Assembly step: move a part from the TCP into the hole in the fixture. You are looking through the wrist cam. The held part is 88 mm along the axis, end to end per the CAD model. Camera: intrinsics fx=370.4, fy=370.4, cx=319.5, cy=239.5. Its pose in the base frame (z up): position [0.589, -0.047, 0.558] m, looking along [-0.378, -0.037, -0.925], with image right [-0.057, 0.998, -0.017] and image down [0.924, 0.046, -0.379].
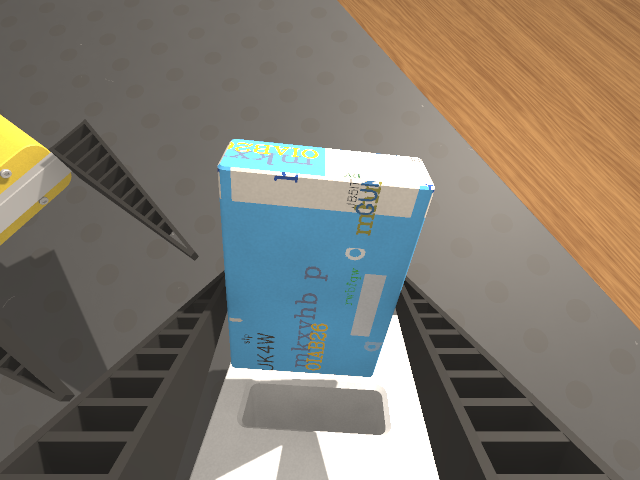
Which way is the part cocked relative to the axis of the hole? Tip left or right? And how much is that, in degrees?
Left, 4.5°
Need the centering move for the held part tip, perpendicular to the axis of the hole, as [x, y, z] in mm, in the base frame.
[4.5, 5.4, 3.7]
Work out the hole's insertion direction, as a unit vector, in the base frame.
[0.64, 0.00, -0.77]
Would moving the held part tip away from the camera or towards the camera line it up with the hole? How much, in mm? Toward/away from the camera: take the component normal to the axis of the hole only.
Towards, 6 mm
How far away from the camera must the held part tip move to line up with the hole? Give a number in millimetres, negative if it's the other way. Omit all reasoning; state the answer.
-6
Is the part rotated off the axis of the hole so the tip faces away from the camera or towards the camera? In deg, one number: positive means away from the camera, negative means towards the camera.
9.5
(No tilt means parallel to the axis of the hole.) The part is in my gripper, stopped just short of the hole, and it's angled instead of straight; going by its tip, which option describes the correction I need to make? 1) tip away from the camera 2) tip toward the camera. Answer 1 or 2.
2
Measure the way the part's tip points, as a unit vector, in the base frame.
[0.51, -0.09, -0.86]
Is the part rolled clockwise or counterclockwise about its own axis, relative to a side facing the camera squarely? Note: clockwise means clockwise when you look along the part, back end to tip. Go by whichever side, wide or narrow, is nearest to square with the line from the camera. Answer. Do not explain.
Counterclockwise
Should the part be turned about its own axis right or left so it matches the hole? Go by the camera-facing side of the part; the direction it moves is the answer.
Left
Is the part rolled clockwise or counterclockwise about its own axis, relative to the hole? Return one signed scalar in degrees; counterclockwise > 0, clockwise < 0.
3.1
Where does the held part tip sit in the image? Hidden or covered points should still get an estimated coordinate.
(303,353)
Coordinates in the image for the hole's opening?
(314,404)
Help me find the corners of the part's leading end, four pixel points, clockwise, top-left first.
(240,331), (367,340), (371,376), (232,367)
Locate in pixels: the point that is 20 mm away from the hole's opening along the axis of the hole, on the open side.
(315,371)
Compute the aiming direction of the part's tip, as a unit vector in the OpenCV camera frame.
[-0.10, 0.79, 0.60]
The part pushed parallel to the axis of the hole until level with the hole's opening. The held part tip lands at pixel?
(303,392)
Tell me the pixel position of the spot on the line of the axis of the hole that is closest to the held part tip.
(315,364)
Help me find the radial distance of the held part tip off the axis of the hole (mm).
8 mm
